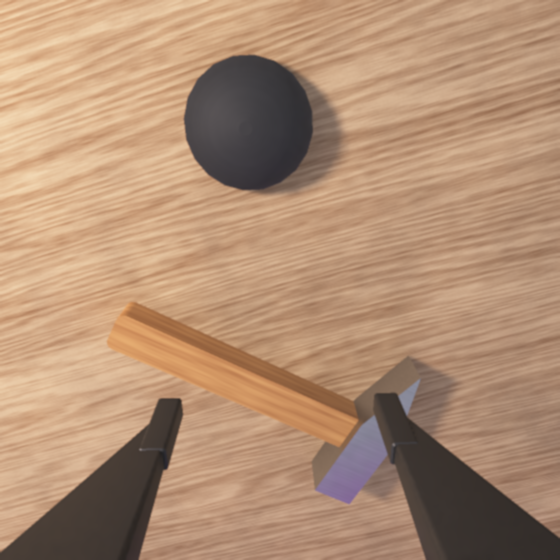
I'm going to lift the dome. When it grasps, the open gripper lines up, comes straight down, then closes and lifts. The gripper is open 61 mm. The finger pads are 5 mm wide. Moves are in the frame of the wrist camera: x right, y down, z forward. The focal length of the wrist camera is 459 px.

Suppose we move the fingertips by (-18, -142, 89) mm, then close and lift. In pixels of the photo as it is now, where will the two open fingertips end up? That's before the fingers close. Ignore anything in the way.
(185, 83) and (303, 81)

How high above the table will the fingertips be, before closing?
21 mm

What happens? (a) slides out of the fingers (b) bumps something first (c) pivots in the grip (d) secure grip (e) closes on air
a
